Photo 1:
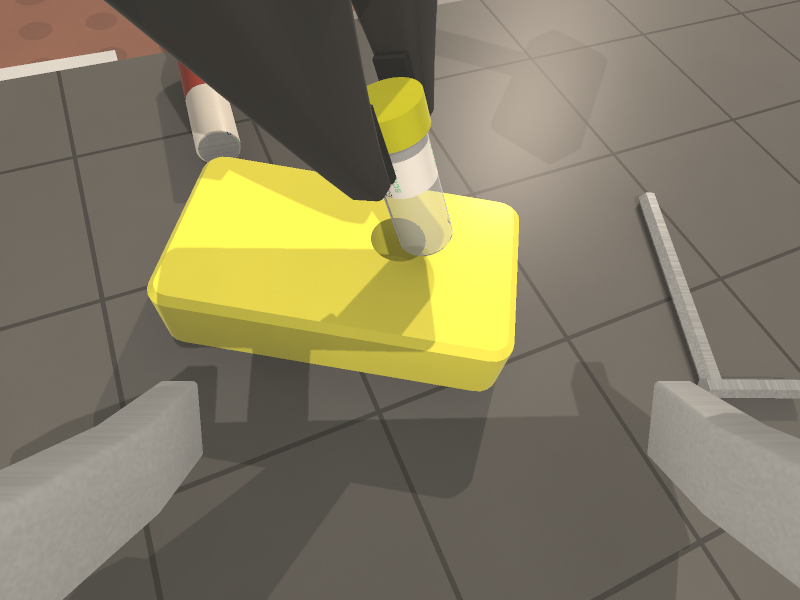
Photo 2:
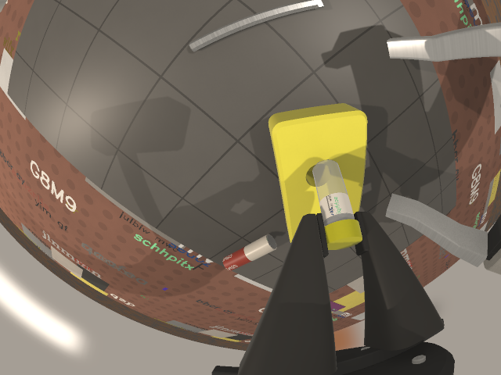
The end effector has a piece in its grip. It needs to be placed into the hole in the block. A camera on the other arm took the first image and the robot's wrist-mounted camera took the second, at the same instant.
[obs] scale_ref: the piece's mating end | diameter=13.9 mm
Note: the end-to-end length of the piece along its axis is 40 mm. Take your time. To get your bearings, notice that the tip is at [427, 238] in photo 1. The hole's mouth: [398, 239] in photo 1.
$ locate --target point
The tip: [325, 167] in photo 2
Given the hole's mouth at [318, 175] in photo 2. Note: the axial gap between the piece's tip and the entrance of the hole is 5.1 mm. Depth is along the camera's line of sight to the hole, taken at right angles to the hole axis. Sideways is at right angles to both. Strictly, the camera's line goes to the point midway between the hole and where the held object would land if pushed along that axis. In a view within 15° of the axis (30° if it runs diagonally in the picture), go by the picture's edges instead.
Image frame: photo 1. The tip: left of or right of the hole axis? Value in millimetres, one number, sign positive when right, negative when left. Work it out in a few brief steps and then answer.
Tip at [427, 238], hole at [398, 239]
Gap along the axis ≈ 5.1 mm
Pushed straight in, it lands at [424, 250]
Its miss has a component of 27.7 px right
Scale that way ≈ 3.73 px/mm
Offset = 27.7 / 3.73 = 7.4 mm
Answer: 7.4

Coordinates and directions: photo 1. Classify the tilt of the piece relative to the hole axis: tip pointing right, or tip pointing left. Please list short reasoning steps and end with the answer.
Tip at [427, 238]
30 mm back along its center line: [396, 141]
If it were straight, that would be at [444, 151]
The difference has a component of 48.7 px left
At about 4.63 px/mm, that's 48.7 / 4.63 = 10.5 mm
Its tail end leans asin(10.5 / 30) = 20° that way, so its tip points right
Answer: Right

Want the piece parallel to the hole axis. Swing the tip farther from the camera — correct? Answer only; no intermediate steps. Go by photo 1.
Yes

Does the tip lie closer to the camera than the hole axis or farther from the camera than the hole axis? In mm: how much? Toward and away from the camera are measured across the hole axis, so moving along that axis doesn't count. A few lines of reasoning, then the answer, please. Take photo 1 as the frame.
Photo 1: tip at [427, 238], hole at [398, 239]
Photo 2: tip at [325, 167], hole at [318, 175]
Let g be the gap along the axis, d the offset away from photo 1's camera, and s the offset to the right in photo 1
s ≈ 7.4 mm
In photo 1 it looks 1.1 mm out along the axis: 0.62 g + 0.78 d - 0.03 s = 1.1
In photo 2 it looks -1.8 mm out along the axis: 0.59 g - 0.31 d - 0.74 s = -1.8
Solving: g = 5.0 mm, d = -2.3 mm
Answer: Closer, 2.3 mm
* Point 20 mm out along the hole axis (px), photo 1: [405, 187]
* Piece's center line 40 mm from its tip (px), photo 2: [343, 243]
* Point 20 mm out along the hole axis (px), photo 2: [330, 197]
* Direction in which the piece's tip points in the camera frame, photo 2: [0.00, -0.83, 0.56]
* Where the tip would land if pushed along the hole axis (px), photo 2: [322, 163]
